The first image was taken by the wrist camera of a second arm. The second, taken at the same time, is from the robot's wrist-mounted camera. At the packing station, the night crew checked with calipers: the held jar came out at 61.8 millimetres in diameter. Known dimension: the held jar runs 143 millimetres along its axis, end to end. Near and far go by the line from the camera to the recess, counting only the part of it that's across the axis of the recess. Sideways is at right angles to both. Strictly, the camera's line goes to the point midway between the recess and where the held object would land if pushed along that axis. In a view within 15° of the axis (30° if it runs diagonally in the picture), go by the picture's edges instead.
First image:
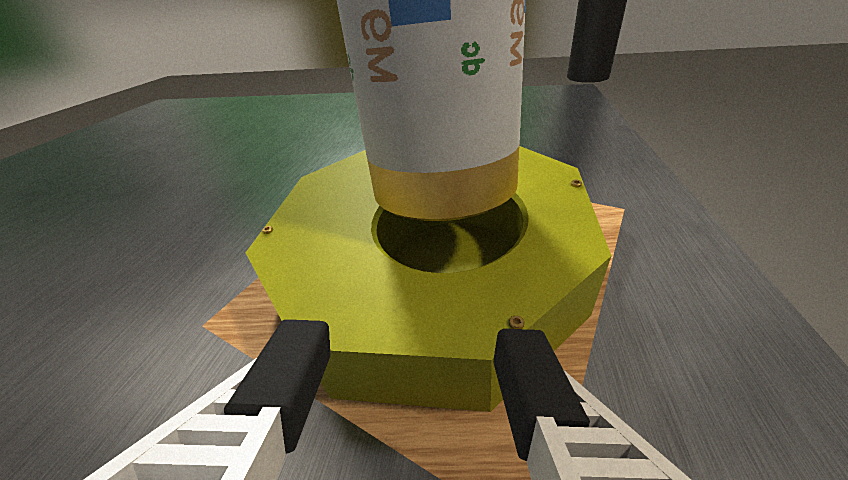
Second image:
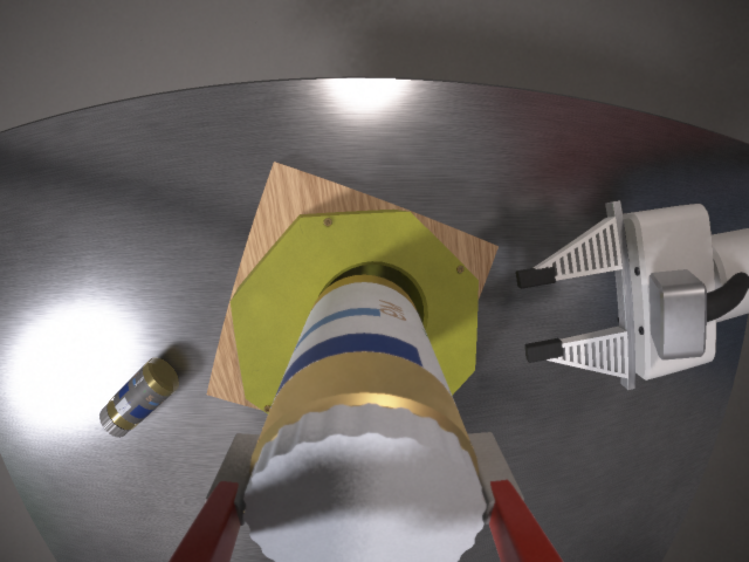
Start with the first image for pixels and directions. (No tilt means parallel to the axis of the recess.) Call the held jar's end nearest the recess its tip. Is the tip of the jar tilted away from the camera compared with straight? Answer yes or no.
no
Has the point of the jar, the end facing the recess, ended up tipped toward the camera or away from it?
Toward the camera
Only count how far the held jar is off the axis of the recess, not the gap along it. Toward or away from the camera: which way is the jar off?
Away from the camera
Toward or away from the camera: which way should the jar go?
Toward the camera
